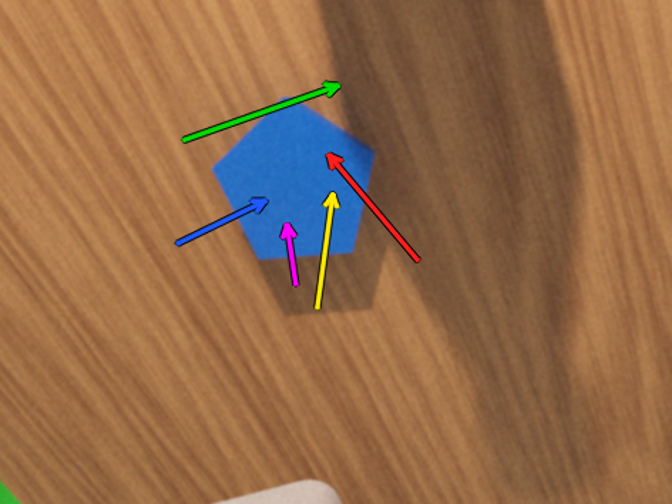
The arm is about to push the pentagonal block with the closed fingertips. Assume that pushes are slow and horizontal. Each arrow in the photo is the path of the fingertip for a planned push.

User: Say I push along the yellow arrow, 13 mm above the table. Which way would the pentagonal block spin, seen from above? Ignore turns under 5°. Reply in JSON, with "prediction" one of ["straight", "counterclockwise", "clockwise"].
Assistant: {"prediction": "counterclockwise"}
